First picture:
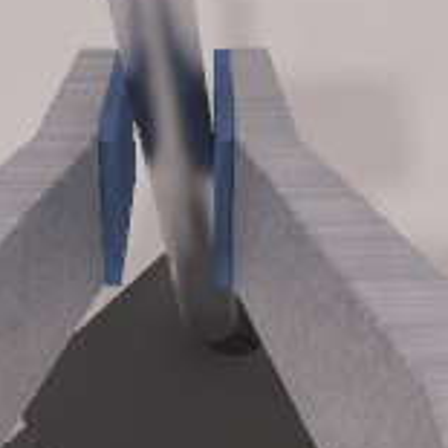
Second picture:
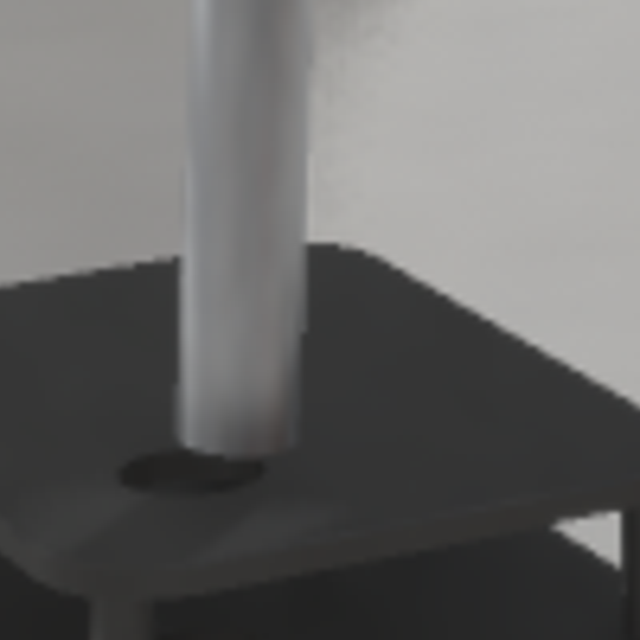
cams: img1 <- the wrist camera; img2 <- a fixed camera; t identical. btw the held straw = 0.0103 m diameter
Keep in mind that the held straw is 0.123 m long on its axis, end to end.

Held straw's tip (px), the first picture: [210, 318]
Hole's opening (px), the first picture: [234, 326]
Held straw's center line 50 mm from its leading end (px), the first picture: [181, 162]
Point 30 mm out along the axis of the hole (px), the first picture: [236, 245]
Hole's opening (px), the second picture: [191, 471]
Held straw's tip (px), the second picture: [237, 435]
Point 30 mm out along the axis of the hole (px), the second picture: [175, 130]
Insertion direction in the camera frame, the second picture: [0.00, 0.96, 0.29]
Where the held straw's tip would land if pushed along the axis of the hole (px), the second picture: [239, 476]
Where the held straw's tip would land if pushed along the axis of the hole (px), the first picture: [210, 326]

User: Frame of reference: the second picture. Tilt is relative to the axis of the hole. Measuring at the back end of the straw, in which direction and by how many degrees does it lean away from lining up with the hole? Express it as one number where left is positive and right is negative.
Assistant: -4°

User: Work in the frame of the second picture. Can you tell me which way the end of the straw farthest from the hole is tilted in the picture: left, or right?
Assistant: Right

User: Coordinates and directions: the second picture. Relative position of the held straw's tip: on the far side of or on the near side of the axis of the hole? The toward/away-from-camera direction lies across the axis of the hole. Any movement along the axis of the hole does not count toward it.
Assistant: Near side

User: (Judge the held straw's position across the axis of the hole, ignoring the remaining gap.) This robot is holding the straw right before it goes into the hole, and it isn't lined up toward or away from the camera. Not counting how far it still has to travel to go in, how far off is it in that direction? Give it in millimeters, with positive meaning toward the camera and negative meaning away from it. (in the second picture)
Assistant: +2 mm

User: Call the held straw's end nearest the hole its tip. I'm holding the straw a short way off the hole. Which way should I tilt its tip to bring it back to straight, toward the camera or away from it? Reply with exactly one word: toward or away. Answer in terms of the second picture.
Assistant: toward

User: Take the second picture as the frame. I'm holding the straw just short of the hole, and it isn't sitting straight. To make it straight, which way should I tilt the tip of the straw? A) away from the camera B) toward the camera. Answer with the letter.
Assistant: B

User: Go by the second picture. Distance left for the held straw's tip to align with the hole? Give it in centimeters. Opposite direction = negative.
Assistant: 0.4

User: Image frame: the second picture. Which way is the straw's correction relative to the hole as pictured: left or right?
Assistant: Left
